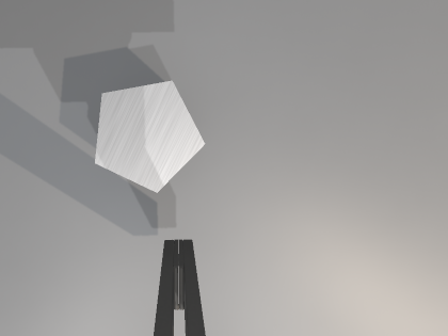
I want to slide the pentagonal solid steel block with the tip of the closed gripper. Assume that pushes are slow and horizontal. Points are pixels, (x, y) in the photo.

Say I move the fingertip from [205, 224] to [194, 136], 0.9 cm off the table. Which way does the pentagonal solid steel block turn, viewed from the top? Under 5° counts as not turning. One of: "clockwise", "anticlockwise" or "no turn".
anticlockwise
